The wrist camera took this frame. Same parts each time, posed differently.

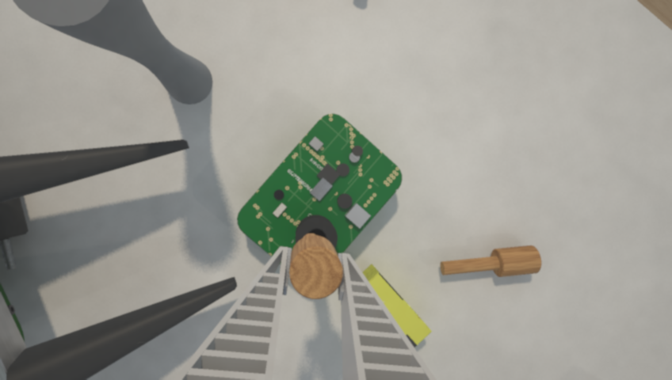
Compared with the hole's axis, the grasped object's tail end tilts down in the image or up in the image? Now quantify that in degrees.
0°
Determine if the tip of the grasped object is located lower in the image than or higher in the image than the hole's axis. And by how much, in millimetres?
higher, 1.7 mm
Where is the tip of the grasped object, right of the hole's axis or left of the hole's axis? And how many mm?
left, 3.5 mm
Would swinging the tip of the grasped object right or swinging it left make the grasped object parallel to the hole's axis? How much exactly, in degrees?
0°
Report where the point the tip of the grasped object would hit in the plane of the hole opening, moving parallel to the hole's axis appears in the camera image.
[309, 235]
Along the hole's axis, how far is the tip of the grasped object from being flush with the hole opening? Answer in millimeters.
Unclear from nearly end-on: about 14 to 36 mm. A look from the side would help.

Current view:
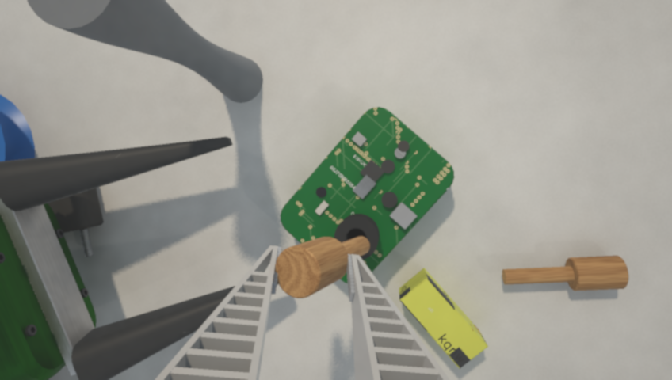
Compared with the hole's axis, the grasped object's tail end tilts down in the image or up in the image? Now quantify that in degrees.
0°
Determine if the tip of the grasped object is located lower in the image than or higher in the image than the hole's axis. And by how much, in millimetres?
lower, 0.5 mm
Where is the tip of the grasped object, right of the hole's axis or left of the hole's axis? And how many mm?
right, 3.3 mm
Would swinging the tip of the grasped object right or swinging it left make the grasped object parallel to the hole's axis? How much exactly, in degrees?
left, 17°
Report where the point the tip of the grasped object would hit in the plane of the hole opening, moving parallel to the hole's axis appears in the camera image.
[363, 239]
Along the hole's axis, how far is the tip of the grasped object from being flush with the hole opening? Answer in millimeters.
Unclear from nearly end-on: about 7 to 28 mm. A look from the side would help.

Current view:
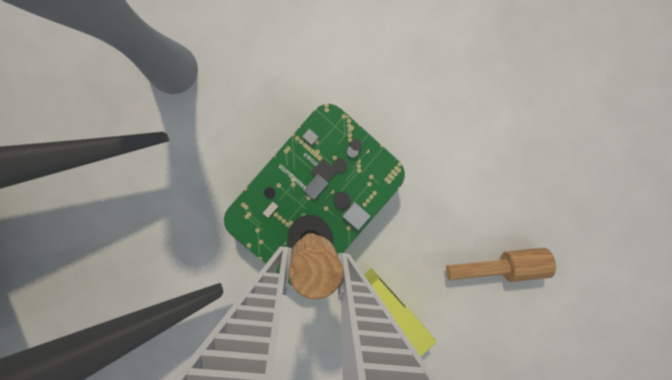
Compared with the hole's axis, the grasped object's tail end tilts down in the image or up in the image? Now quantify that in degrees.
0°
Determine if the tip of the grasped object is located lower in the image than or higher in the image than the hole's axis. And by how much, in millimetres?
0.0 mm
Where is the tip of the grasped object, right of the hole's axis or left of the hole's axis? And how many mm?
0.0 mm
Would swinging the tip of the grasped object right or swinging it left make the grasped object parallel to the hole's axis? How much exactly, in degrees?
0°
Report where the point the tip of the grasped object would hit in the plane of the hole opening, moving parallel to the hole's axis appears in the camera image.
[310, 241]
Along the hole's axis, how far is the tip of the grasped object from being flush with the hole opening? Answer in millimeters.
Unclear from nearly end-on: about 0 to 16 mm. A look from the side would help.

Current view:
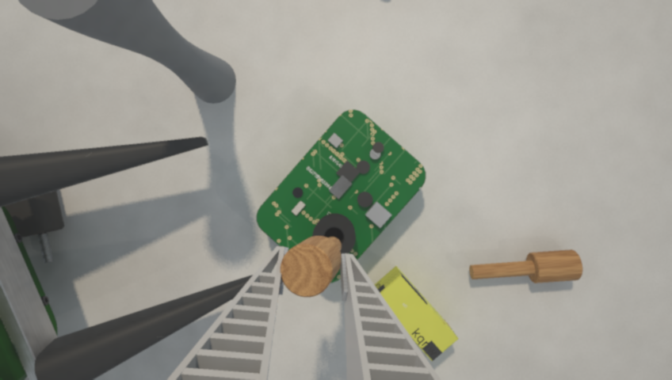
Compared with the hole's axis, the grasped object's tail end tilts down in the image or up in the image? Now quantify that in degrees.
up, 1°
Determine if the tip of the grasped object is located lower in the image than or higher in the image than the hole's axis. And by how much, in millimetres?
lower, 1.4 mm
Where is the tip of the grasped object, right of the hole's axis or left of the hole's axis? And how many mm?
left, 0.2 mm
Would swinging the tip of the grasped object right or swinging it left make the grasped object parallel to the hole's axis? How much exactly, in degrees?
left, 7°
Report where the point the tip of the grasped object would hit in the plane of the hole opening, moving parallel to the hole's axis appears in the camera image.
[333, 240]
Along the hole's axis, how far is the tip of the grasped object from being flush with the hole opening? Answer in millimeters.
Unclear from nearly end-on: about 9 to 30 mm. A look from the side would help.

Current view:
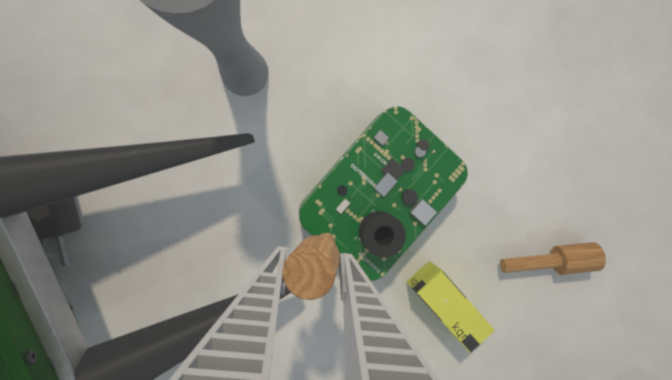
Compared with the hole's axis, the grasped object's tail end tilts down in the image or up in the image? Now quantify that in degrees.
0°
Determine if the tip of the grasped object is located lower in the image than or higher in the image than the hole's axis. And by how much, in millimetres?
0.0 mm
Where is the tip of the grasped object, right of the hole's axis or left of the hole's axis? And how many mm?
left, 27.7 mm
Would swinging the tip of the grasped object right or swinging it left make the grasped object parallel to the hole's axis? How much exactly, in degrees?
left, 9°
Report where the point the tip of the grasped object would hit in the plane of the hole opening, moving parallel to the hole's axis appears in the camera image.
[324, 237]
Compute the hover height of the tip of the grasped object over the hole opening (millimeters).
12.2 mm

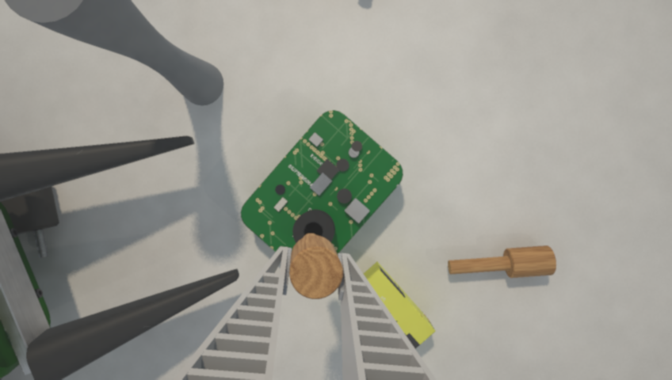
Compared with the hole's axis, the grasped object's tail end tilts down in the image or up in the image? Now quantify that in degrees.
down, 2°
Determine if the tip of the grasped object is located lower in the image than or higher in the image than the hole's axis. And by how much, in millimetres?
lower, 1.9 mm
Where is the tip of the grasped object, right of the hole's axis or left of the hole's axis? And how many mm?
right, 1.0 mm
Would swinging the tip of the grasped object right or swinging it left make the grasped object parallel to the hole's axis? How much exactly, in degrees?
right, 7°
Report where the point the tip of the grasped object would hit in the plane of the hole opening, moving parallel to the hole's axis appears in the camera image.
[315, 235]
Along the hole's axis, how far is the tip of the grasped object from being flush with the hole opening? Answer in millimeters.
Unclear from nearly end-on: about 18 to 39 mm. A look from the side would help.

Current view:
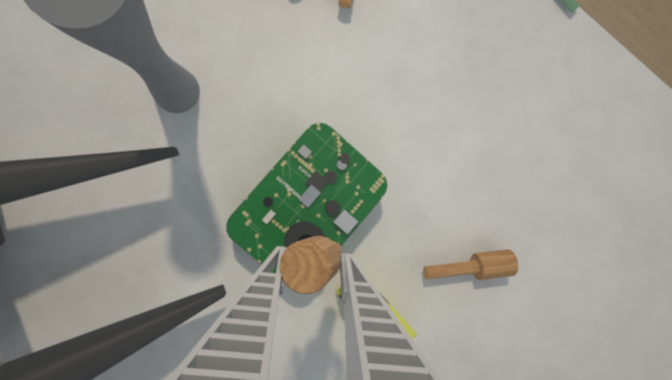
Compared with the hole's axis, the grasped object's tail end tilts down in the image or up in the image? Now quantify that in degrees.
up, 3°
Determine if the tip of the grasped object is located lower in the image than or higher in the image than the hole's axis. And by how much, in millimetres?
higher, 0.6 mm
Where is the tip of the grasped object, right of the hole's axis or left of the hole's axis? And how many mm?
right, 8.5 mm
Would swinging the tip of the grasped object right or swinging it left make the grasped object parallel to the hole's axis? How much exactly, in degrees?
left, 18°
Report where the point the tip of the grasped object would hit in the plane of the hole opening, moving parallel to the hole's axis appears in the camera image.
[324, 242]
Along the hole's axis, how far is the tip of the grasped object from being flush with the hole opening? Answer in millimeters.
Unclear from nearly end-on: about 20 to 42 mm. A look from the side would help.
